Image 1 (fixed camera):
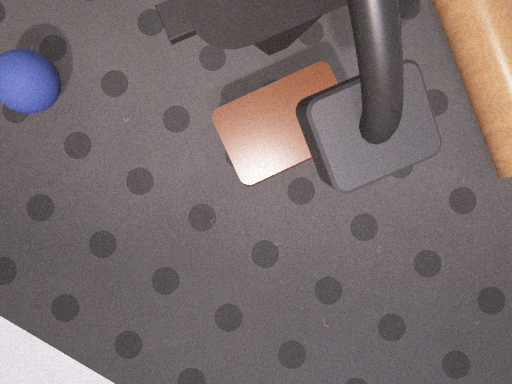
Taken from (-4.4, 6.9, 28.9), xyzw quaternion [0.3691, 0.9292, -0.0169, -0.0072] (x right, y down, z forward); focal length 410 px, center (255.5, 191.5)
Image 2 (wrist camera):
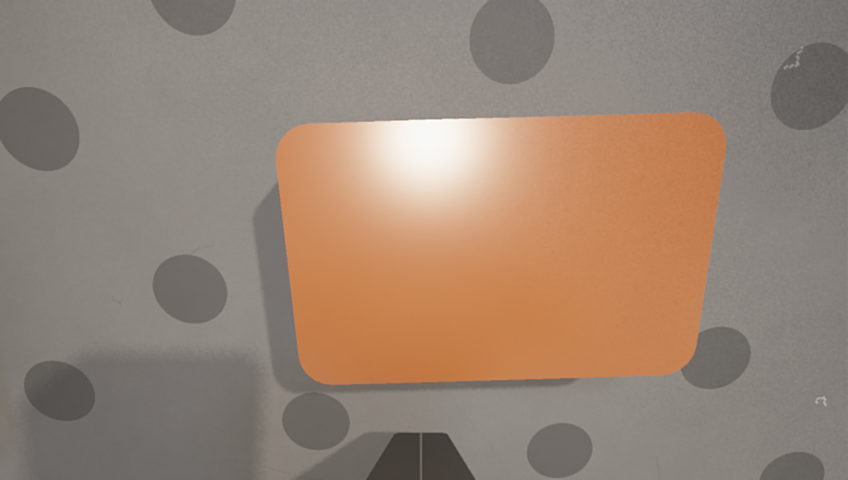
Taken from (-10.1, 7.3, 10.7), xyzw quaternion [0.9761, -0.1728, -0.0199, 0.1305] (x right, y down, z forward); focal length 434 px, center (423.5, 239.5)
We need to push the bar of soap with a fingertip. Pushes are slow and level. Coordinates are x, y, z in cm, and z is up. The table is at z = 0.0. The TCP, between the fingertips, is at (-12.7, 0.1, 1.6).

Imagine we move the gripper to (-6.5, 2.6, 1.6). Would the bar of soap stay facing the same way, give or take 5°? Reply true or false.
false
